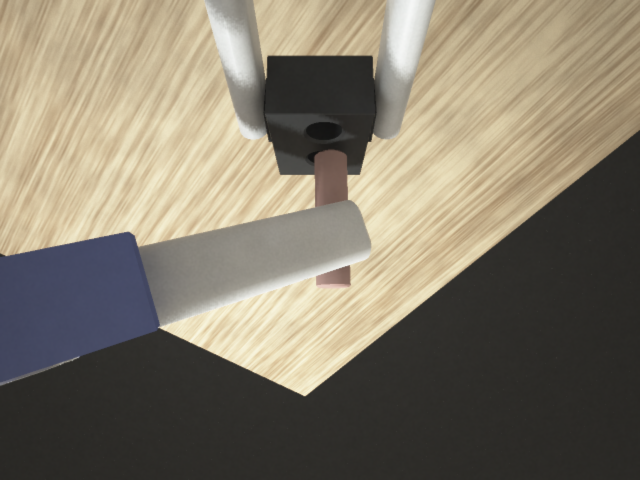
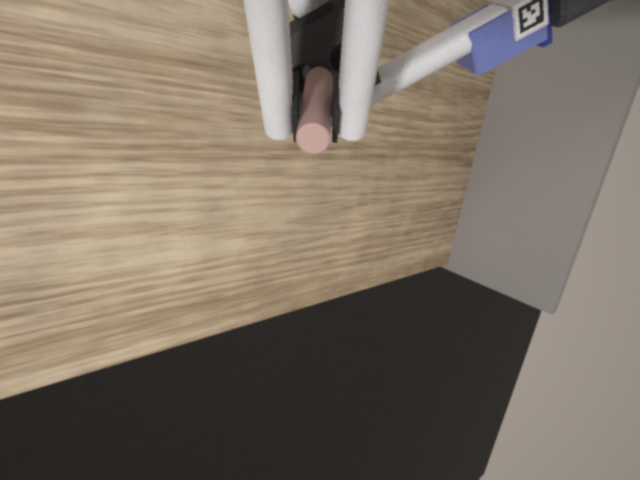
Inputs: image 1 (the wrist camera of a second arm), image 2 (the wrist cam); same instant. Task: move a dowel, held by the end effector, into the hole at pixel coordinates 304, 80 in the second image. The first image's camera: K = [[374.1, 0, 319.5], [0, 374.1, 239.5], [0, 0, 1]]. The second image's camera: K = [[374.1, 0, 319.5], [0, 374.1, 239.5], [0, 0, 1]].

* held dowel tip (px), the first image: (330, 155)
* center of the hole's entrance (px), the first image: (323, 159)
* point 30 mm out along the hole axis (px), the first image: (323, 227)
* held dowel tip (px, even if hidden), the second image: (319, 80)
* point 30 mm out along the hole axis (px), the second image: (302, 107)
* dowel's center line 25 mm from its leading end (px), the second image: (316, 105)
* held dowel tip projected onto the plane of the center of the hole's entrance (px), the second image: (319, 79)
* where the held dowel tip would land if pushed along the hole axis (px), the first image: (330, 151)
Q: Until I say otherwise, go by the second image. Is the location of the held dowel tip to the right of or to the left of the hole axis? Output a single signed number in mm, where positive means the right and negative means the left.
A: +7.3
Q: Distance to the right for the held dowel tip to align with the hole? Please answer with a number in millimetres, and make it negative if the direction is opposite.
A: -7.3
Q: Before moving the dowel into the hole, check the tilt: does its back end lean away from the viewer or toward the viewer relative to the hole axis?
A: away
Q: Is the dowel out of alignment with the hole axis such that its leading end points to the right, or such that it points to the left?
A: right
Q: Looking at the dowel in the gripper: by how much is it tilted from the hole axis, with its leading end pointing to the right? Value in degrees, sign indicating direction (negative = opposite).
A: +3
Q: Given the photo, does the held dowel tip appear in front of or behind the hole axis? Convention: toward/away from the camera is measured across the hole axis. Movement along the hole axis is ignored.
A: in front
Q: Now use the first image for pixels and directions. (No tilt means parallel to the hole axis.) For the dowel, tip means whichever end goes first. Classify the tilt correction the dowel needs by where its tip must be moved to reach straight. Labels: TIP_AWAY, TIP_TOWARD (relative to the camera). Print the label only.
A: TIP_AWAY
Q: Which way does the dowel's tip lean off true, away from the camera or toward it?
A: Toward
